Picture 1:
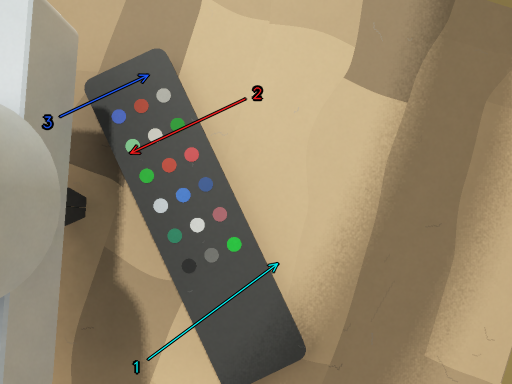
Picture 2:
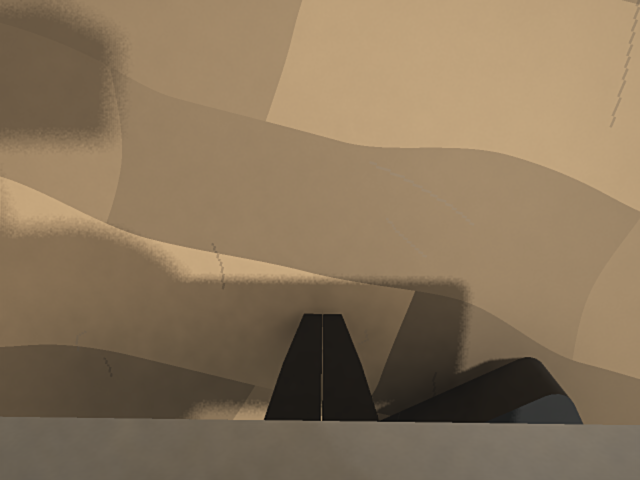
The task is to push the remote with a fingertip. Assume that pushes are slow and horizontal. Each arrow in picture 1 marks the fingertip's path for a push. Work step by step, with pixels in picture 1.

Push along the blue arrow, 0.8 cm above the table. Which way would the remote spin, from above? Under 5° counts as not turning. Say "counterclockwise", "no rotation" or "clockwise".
Center of mass: [195, 217]
Path: [60, 116] to [147, 75]
Looking along the push, its line passes 7.6 cm left of the center of mass.
Pushing on the left turns it clockwise.
Answer: clockwise
